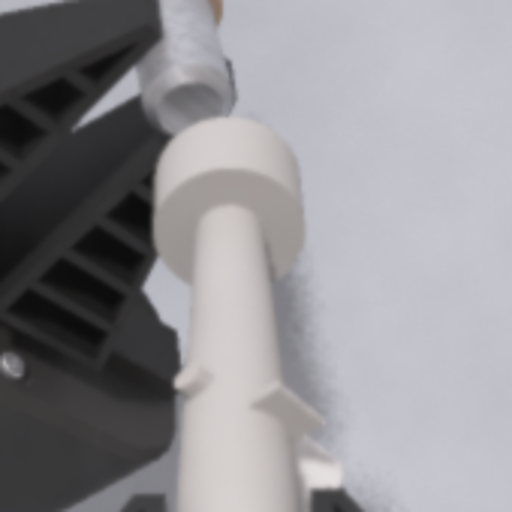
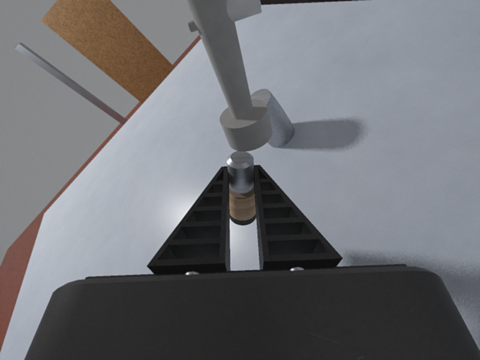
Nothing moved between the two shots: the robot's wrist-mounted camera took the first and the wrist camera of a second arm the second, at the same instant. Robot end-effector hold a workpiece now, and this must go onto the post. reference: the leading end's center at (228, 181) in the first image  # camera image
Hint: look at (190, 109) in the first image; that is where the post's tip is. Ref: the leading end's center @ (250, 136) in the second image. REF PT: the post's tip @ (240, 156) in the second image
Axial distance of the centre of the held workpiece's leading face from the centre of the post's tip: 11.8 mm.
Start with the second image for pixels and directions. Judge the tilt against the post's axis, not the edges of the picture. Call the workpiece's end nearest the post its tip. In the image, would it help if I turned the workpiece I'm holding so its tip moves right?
No
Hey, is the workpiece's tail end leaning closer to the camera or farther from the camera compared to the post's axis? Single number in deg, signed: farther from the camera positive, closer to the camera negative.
-0.2
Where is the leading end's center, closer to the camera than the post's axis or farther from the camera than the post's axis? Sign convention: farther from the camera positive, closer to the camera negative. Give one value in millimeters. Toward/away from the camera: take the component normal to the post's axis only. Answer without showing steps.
0.5
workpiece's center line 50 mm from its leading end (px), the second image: (212, 14)
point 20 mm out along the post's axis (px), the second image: (238, 122)
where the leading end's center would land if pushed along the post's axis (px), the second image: (250, 155)
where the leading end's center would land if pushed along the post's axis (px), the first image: (214, 126)
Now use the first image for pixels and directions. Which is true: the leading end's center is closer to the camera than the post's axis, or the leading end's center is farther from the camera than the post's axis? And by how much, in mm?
farther, 4.1 mm
